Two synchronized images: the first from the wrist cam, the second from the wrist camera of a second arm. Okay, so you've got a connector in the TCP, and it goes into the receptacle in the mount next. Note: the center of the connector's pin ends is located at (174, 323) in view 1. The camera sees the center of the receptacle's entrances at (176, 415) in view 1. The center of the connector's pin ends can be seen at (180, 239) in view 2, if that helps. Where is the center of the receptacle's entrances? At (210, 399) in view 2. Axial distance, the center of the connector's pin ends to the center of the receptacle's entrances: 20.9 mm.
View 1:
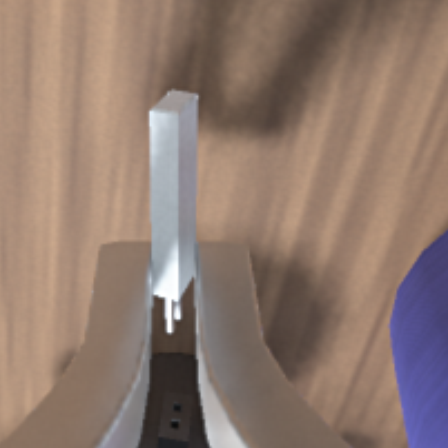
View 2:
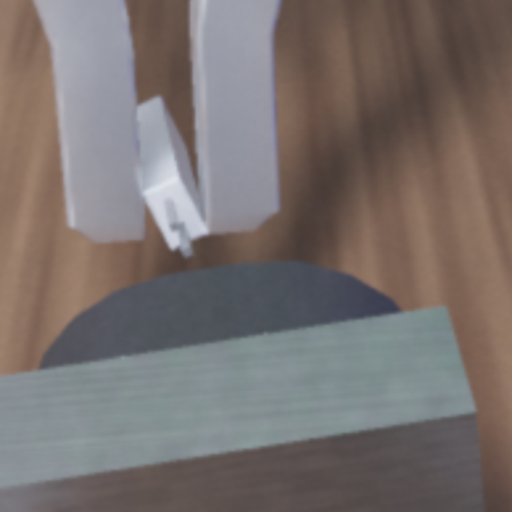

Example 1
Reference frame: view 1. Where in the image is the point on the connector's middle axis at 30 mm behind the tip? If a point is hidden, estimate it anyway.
(174, 114)

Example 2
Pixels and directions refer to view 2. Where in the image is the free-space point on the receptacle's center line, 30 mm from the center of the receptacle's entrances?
(196, 186)

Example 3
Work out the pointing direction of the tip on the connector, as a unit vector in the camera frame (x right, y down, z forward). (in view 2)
[0.16, 0.39, -0.91]

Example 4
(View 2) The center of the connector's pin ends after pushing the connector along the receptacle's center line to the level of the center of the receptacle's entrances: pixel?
(188, 397)

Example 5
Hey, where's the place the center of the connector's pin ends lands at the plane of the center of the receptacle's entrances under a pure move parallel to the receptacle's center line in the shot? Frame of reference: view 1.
(165, 417)

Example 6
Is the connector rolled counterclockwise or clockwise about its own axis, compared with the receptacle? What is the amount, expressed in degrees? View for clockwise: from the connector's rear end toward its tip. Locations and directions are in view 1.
Clockwise, 15.2°

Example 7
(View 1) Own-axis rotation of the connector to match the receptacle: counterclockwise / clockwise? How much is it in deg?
Counterclockwise, 15.2°

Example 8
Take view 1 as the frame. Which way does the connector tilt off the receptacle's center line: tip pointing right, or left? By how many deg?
Right, 4.5°

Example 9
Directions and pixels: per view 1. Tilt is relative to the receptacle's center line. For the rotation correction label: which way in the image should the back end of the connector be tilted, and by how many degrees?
Right, 4.5°

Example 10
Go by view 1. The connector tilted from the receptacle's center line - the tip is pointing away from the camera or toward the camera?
Toward

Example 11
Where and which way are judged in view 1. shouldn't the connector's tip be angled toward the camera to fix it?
no

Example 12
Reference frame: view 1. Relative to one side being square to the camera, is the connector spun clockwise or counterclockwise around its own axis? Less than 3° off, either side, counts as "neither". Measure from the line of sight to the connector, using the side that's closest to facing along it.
Clockwise

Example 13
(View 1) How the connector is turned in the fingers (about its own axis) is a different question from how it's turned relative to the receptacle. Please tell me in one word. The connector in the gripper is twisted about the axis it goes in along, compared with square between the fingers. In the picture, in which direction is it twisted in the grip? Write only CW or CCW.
CW
